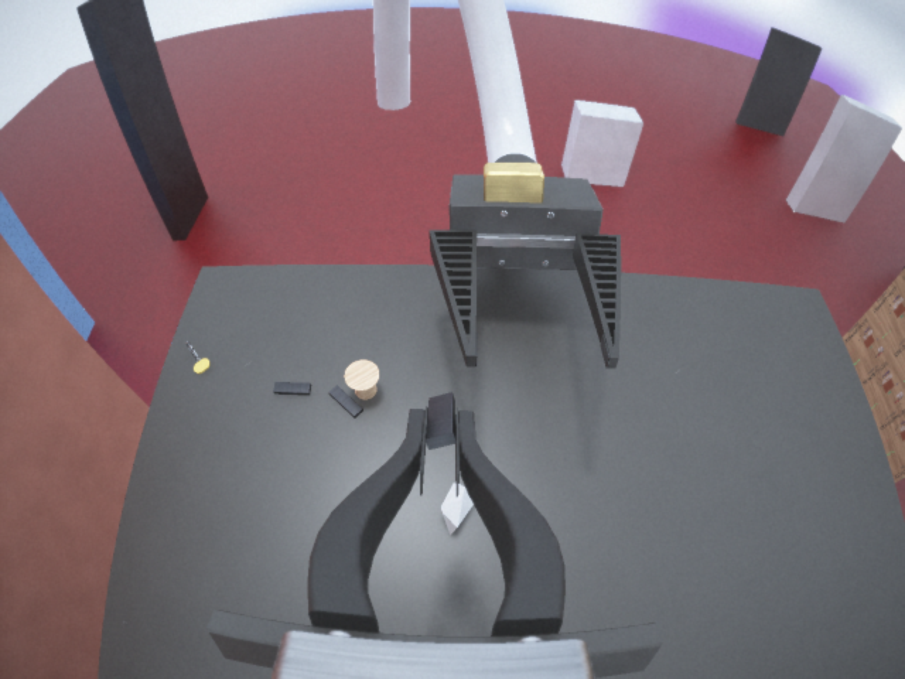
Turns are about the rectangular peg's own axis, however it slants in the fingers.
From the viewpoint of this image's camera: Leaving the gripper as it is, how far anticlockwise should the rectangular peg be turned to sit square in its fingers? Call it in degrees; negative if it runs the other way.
-18
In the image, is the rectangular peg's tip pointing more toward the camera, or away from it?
Away
